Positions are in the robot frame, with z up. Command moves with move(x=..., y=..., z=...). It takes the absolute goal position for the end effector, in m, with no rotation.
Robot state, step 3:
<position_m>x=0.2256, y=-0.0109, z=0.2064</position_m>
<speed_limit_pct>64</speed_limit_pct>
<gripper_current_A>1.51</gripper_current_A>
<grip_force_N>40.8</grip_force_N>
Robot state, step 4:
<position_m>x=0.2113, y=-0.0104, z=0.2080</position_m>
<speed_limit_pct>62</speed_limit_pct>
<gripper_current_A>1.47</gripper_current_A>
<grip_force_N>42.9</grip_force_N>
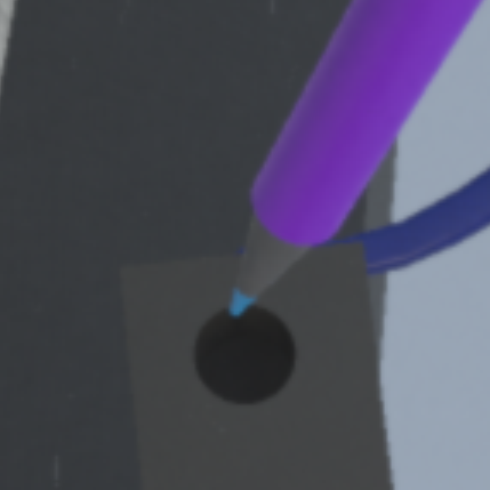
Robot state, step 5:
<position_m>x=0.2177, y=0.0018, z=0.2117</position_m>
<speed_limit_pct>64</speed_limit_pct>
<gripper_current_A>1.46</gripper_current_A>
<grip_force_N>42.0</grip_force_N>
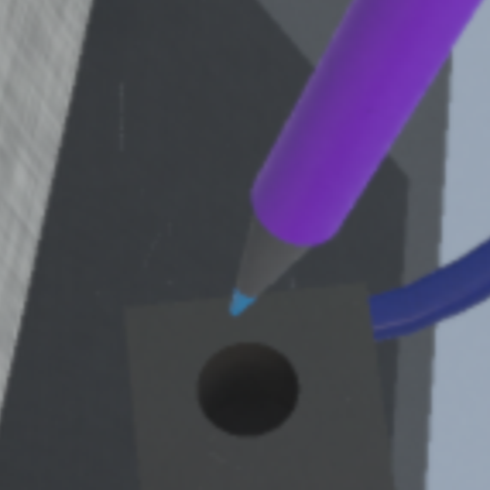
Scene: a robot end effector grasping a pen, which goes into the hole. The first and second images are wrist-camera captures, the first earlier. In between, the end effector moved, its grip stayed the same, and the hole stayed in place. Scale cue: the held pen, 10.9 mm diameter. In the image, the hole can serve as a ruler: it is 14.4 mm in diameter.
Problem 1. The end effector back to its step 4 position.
move(x=0.2113, y=-0.0104, z=0.2080)
